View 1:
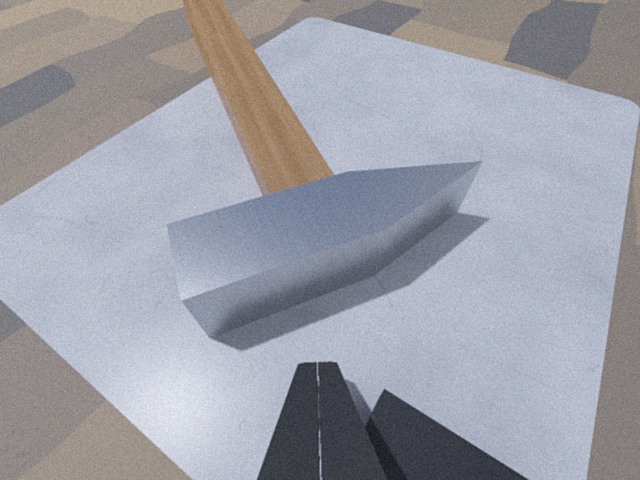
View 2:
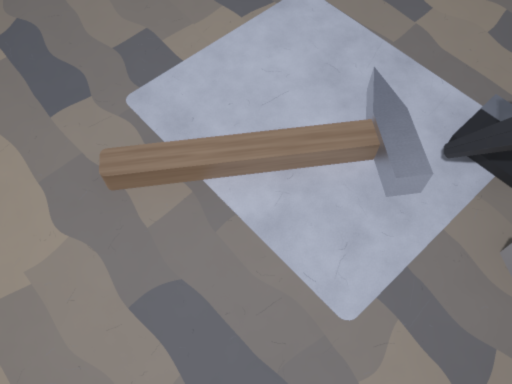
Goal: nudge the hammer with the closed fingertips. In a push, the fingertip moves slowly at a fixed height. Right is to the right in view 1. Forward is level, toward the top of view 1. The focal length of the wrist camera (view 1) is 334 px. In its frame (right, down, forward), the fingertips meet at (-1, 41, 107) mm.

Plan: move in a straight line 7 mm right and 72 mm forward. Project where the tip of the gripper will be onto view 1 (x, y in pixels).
(334, 203)

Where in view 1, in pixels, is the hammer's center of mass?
(302, 213)

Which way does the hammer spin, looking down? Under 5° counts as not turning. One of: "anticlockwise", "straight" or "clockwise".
anticlockwise
